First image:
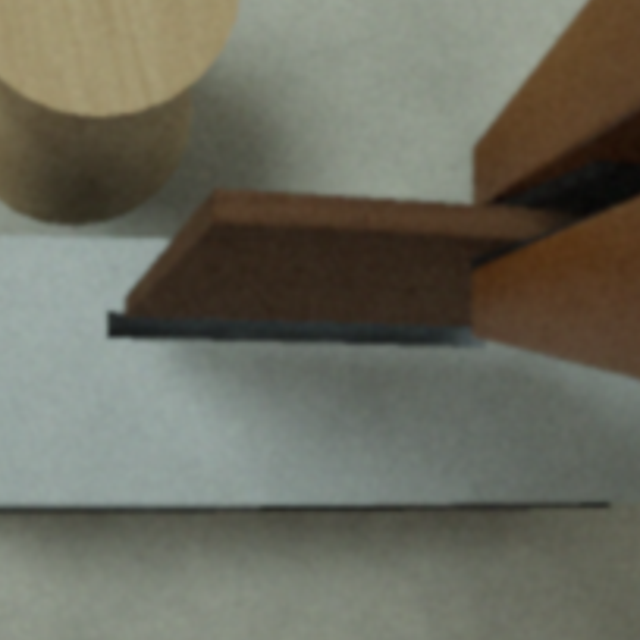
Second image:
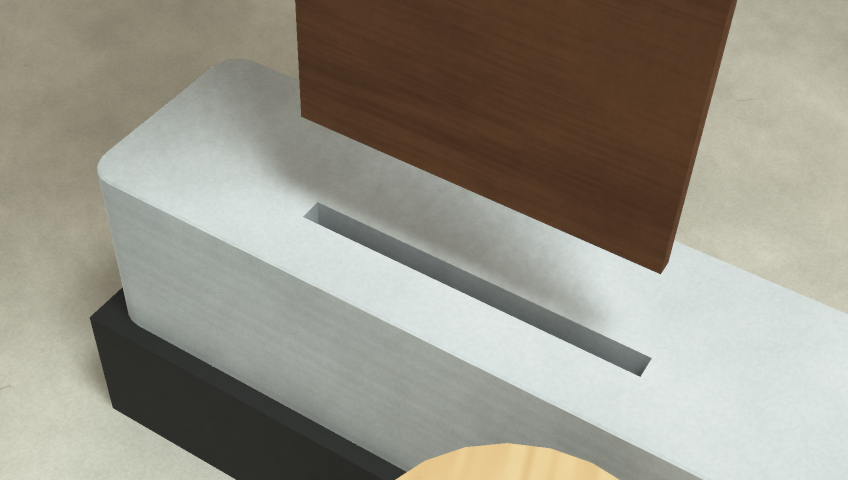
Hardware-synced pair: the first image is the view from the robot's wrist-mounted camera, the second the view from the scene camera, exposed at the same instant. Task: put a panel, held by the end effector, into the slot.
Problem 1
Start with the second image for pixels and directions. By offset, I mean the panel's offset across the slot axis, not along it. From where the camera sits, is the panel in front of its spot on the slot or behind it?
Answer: in front
